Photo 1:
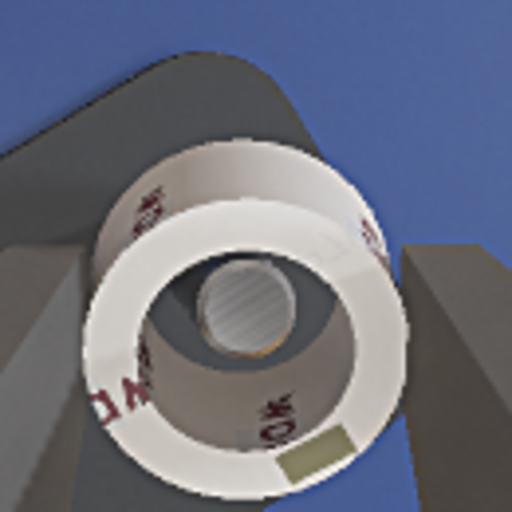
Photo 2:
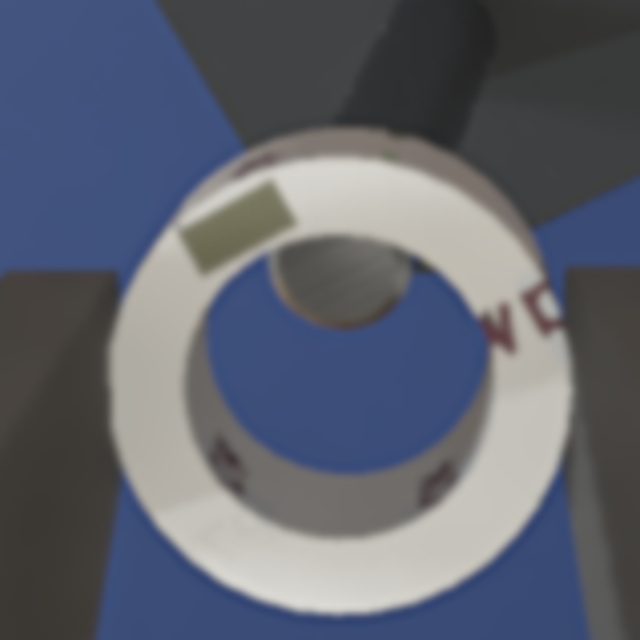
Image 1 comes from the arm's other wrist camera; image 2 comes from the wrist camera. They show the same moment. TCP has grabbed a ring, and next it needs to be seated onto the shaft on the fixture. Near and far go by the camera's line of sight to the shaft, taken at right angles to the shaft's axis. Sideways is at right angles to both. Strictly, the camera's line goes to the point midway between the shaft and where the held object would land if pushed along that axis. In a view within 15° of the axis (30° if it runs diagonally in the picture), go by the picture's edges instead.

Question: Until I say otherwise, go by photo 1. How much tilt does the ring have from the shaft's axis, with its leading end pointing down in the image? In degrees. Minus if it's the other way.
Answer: -12
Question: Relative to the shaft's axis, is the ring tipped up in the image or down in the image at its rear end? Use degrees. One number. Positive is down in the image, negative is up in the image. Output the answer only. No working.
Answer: +12
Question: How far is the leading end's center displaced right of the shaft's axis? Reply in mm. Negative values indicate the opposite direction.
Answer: -1.3
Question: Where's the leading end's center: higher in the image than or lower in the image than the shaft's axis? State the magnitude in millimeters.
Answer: 3.5 mm higher
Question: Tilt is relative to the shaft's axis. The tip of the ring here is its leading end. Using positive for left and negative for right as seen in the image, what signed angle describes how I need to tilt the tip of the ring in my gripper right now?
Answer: 7°
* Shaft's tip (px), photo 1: (247, 310)
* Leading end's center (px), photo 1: (240, 280)
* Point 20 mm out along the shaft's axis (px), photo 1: (285, 351)
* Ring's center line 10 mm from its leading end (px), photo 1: (243, 321)
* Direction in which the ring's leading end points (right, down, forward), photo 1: [-0.04, -0.32, 0.95]
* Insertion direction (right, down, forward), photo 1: [-0.17, -0.10, 0.98]
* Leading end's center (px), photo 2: (347, 336)
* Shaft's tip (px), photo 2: (337, 266)
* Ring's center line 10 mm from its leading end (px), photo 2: (342, 365)
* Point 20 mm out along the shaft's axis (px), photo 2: (283, 385)
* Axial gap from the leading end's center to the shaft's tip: 3.6 mm
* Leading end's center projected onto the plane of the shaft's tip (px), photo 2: (356, 316)
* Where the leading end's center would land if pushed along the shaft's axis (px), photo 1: (234, 274)
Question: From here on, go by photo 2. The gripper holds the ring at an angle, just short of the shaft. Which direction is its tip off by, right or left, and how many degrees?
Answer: Left, 2 degrees
